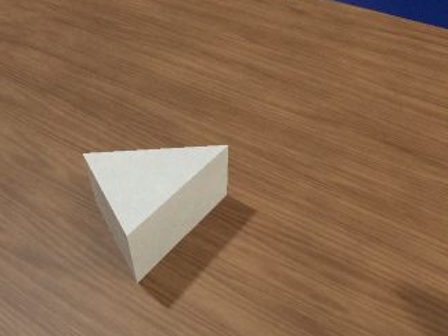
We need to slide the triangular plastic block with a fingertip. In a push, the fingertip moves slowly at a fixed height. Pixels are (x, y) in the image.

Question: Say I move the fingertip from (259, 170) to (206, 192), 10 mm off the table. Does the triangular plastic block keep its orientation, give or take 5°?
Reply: Yes.
